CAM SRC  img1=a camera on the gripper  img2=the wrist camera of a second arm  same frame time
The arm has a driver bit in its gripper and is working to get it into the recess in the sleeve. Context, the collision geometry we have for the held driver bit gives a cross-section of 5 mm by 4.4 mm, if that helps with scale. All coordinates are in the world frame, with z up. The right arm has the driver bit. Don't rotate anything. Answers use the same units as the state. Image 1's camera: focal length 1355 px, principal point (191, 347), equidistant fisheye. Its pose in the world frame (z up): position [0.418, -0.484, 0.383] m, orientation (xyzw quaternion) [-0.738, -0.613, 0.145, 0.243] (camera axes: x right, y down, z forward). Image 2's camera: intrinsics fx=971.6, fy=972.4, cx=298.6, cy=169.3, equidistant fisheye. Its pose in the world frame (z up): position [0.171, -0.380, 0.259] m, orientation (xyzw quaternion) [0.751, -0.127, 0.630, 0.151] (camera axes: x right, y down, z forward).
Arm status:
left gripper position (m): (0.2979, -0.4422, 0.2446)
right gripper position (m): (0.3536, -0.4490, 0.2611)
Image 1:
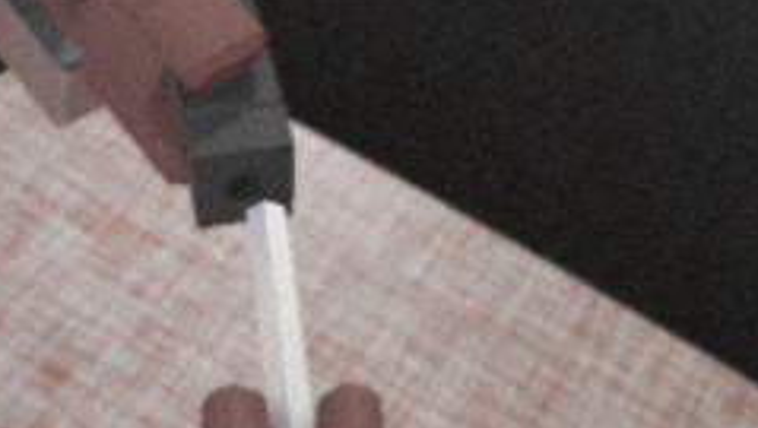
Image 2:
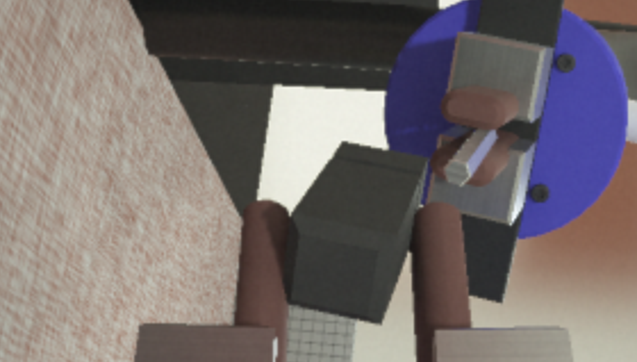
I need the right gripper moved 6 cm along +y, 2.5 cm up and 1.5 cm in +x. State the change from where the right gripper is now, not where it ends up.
(0.0150, 0.0600, 0.0250)
